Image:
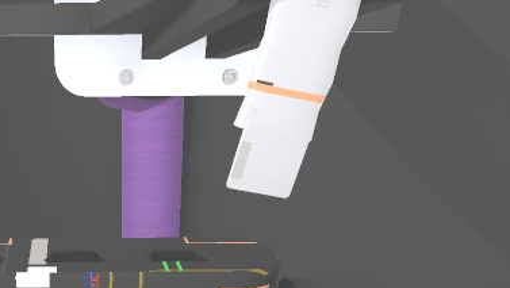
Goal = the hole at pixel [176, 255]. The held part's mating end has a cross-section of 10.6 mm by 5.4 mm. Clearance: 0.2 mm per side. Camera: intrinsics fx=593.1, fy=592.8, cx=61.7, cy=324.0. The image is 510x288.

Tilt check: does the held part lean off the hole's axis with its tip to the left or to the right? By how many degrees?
left, 11 deg
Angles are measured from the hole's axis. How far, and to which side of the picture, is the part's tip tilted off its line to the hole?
11° to the left
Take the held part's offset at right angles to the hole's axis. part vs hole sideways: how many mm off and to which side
11 mm, right
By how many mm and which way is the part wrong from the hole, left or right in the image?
11 mm right
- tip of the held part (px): (253, 189)
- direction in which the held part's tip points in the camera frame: [-0.18, 0.87, 0.47]
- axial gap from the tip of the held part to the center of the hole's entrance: 1.2 cm
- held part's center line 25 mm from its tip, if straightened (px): (277, 17)
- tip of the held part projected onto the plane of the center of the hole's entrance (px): (243, 259)
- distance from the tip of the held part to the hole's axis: 1.1 cm
